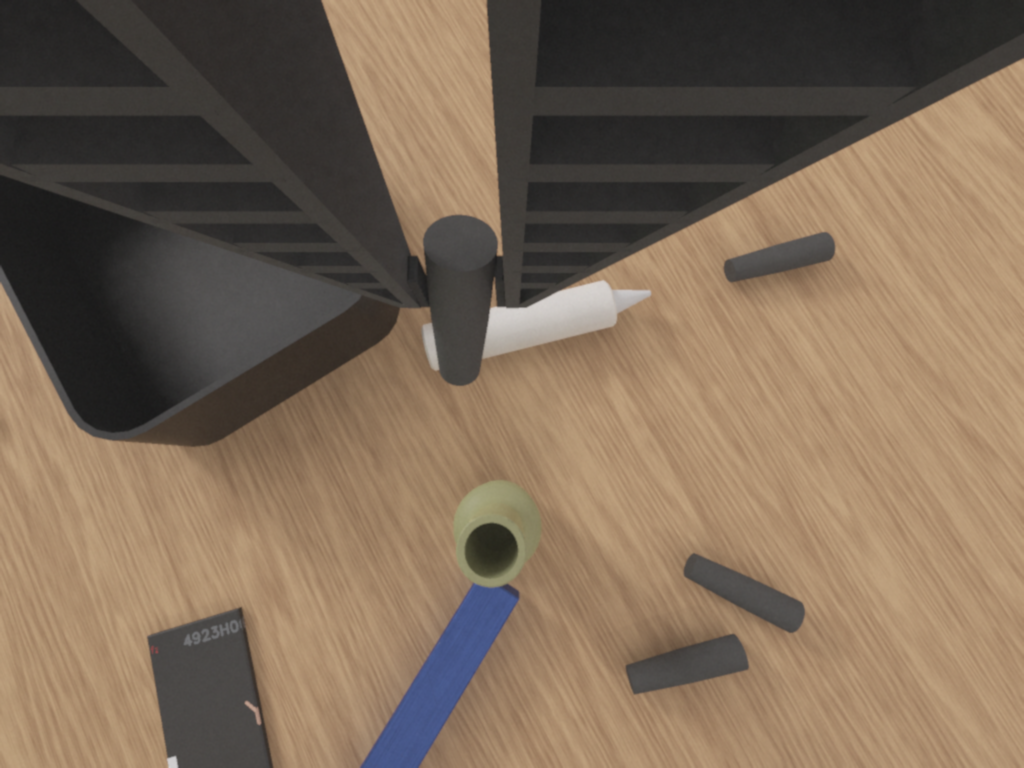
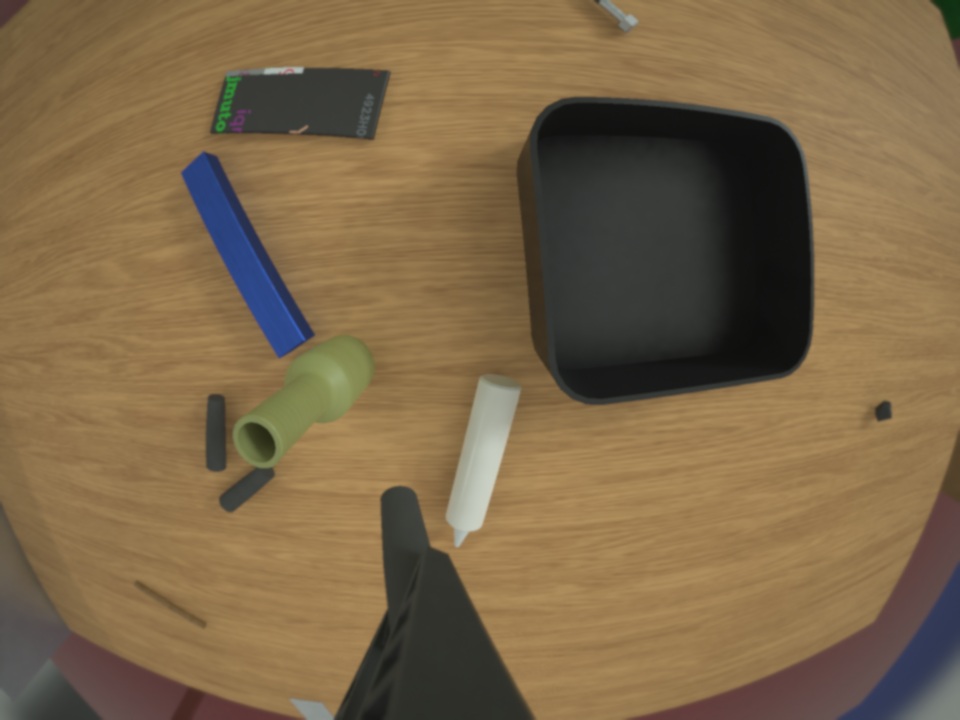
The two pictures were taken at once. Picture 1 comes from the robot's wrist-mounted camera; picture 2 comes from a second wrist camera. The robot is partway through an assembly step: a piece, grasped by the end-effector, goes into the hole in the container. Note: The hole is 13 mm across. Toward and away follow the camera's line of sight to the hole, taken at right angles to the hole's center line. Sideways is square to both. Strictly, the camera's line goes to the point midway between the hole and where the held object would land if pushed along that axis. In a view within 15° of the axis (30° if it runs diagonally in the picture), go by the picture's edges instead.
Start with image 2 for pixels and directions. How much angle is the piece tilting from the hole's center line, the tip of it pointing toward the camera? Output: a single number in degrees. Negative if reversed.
2
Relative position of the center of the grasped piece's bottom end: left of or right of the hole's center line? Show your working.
Tip at (398, 499), hole at (256, 442)
Gap along the axis ≈ 3.7 mm
Pushed straight in, it lands at (400, 491)
Its miss has a component of 148.7 px right
Scale that way ≈ 3.55 px/mm
Offset = 148.7 / 3.55 = 41.9 mm
So: right
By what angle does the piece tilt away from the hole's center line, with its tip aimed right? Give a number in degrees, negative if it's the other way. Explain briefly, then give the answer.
Tip at (398, 499)
20 mm back along its center line: (407, 557)
If it were straight, that would be at (385, 544)
The difference has a component of 27.2 px right
At about 4.18 px/mm, that's 27.2 / 4.18 = 6.5 mm
Its rear end leans asin(6.5 / 20) = 19° that way, so its tip points left
So: -19
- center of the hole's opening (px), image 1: (491, 550)
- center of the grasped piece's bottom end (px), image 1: (459, 367)
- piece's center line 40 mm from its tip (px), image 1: (460, 257)
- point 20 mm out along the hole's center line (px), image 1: (487, 565)
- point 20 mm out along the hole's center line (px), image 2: (222, 474)
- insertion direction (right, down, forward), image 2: [0.00, -0.23, 0.97]
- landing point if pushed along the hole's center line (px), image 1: (461, 370)
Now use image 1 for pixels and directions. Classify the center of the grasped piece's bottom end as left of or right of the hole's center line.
left
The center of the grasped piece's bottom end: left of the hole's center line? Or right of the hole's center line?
left
